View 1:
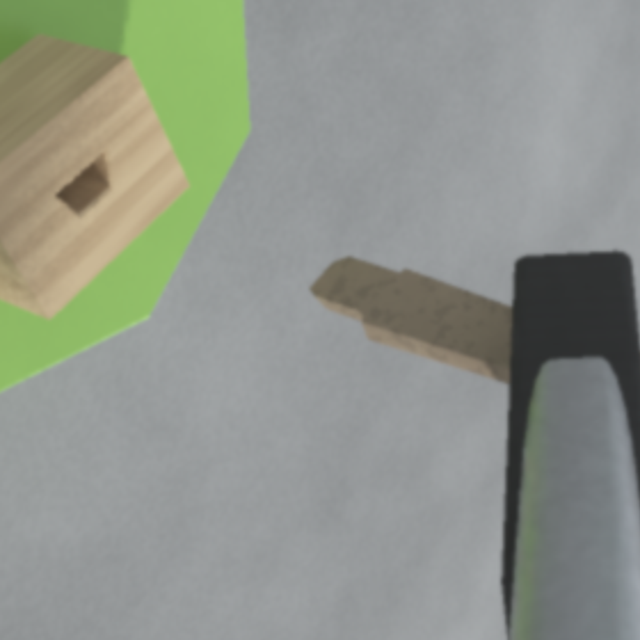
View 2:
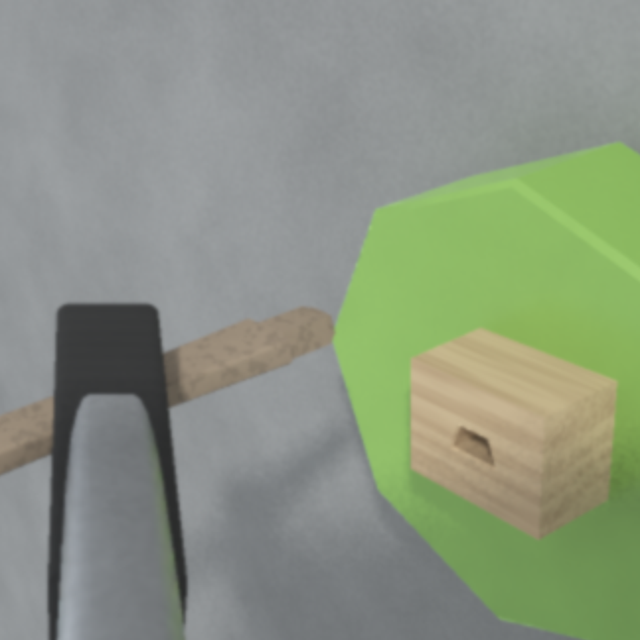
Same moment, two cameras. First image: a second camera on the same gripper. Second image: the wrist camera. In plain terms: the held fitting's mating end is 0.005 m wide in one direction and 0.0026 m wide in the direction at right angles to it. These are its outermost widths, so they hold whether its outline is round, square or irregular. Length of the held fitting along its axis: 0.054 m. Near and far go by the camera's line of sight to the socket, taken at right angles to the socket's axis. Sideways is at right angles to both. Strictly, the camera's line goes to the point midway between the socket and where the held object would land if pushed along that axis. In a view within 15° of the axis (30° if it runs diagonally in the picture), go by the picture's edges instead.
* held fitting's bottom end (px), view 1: (323, 282)
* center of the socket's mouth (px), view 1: (89, 187)
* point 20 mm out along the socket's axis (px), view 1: (283, 251)
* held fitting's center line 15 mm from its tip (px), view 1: (468, 331)
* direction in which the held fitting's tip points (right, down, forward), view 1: [-0.86, -0.22, 0.47]
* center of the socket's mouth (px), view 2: (472, 445)
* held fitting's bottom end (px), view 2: (323, 319)
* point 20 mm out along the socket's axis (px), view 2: (323, 520)
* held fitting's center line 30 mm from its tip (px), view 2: (59, 421)
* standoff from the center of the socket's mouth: 11.4 mm
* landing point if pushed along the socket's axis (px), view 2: (407, 286)
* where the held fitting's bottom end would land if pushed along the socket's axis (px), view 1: (225, 249)

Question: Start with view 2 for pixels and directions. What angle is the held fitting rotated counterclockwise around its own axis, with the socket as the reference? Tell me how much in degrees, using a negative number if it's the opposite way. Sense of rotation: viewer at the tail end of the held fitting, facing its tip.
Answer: -1

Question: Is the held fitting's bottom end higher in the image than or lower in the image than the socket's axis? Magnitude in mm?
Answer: higher, 17.1 mm

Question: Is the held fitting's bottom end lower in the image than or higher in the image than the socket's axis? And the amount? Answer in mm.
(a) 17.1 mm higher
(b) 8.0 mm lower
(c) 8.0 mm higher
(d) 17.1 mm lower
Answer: a

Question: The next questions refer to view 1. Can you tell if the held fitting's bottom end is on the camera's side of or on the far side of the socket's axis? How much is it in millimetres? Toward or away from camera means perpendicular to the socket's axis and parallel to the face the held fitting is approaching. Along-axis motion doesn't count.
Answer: far side, 17.3 mm

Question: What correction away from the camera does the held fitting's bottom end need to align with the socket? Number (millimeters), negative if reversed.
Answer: -17.3
